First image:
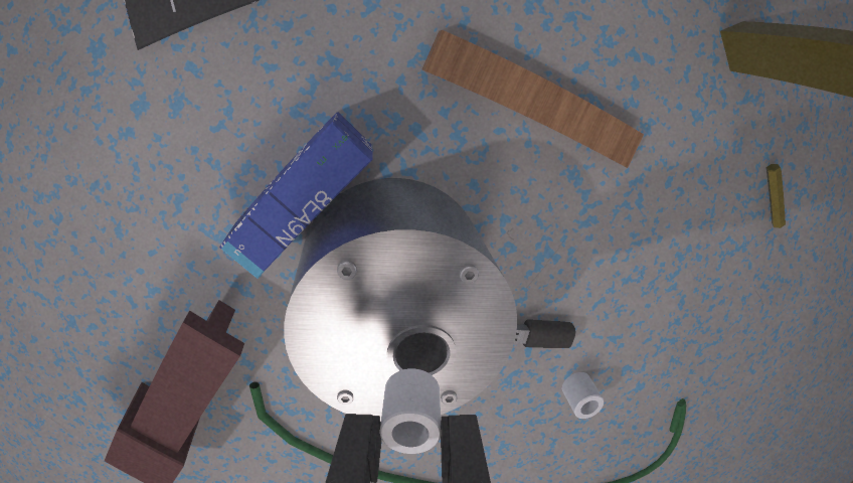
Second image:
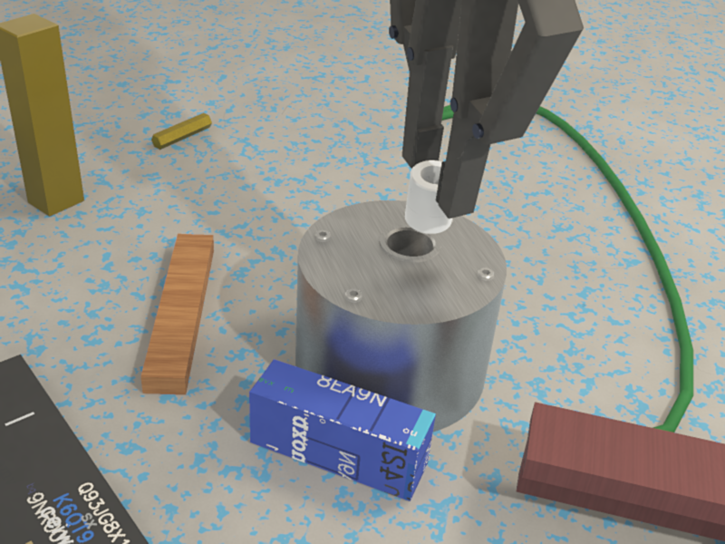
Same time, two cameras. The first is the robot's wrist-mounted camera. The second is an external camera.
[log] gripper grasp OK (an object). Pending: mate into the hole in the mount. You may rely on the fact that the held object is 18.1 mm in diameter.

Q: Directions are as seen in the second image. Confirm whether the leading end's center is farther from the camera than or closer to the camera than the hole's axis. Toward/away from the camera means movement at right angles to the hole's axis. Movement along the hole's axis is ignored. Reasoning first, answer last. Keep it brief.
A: The second image: leading end at [428, 217], hole at [410, 241]
The first image: leading end at [412, 390], hole at [421, 355]
Let g be the gap along the axis, d the offset away from the second image's camera, and s the offset to the right in the second image
s ≈ 5.8 mm
In the second image it looks 9.9 mm out along the axis: 0.82 g + 0.57 d - 0.01 s = 9.9
In the first image it looks -5.3 mm across the axis (right is positive): 0.77 d - 0.64 s = -5.3
Solving: g = 13.6 mm, d = -2.1 mm
Answer: closer

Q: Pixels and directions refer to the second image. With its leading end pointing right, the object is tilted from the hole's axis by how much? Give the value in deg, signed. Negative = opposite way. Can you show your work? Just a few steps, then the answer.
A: Leading end at [428, 217]
20 mm back along its center line: [434, 177]
If it were straight, that would be at [434, 172]
The difference has a component of 1.1 px right
At about 2.71 px/mm, that's 1.1 / 2.71 = 0.4 mm
Its tail end leans asin(0.4 / 20) = 1° that way, so its leading end points left
Answer: -1

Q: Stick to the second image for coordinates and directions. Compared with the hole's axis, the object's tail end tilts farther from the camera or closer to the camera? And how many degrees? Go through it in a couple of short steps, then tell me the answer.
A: Leading end at [428, 217]
20 mm back along its center line: [434, 177]
If it were straight, that would be at [434, 172]
The difference has a component of 3.7 px closer to the camera
At about 1.37 px/mm, that's 3.7 / 1.37 = 2.7 mm
Its tail end leans asin(2.7 / 20) = 8° that way, so its leading end points farther from the camera
Answer: closer, 8°
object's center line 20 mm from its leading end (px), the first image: [410, 432]
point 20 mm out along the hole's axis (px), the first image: [429, 393]
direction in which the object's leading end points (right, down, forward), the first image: [0.00, -0.35, 0.94]
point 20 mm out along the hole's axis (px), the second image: [415, 198]
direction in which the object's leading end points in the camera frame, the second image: [-0.07, 0.71, 0.70]
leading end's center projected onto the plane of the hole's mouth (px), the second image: [424, 246]
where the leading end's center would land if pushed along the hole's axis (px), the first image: [408, 365]
